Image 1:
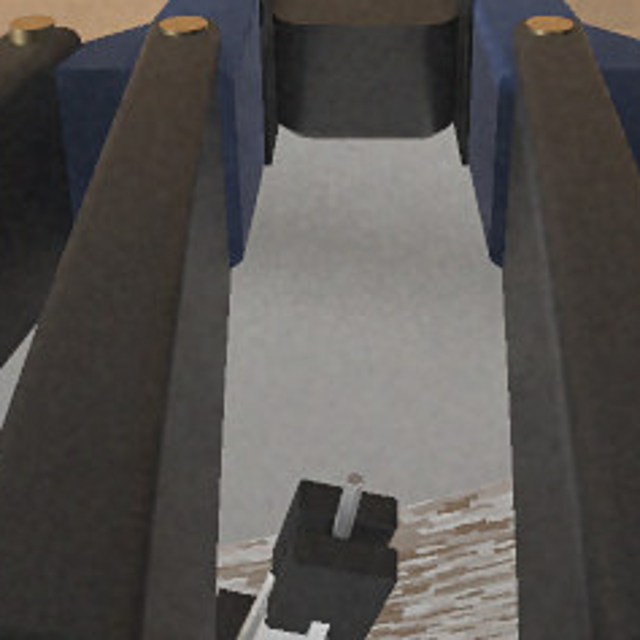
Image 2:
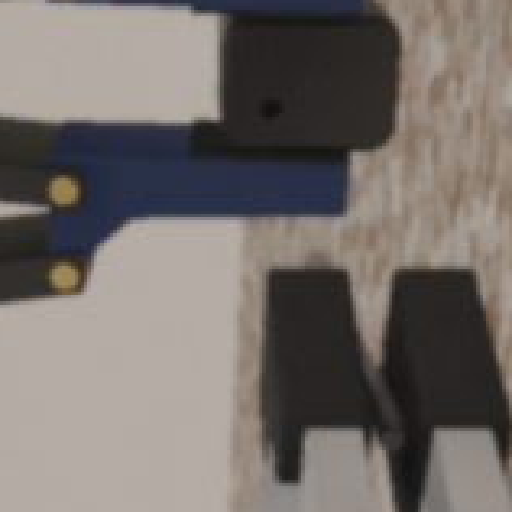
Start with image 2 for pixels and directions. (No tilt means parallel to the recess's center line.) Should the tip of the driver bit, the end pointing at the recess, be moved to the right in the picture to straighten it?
Yes
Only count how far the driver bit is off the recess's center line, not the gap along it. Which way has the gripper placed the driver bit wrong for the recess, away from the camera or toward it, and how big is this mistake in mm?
Toward the camera, 2 mm.
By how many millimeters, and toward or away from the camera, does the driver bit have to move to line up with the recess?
2 mm away from the camera.
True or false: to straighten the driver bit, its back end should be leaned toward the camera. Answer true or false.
true
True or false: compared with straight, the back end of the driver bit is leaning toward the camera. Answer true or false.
false
